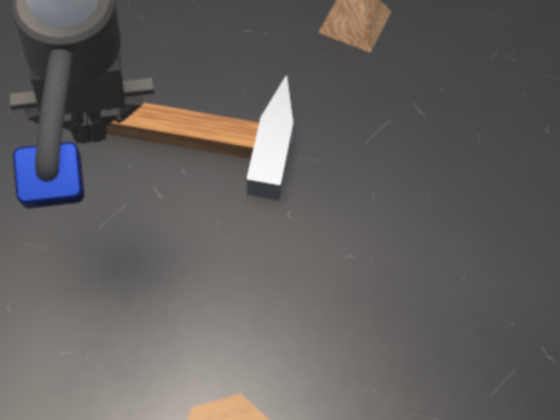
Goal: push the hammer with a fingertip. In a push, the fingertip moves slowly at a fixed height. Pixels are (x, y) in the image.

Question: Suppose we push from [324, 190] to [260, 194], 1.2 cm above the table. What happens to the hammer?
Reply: It slides, and turns clockwise by about 30° (seen from above).
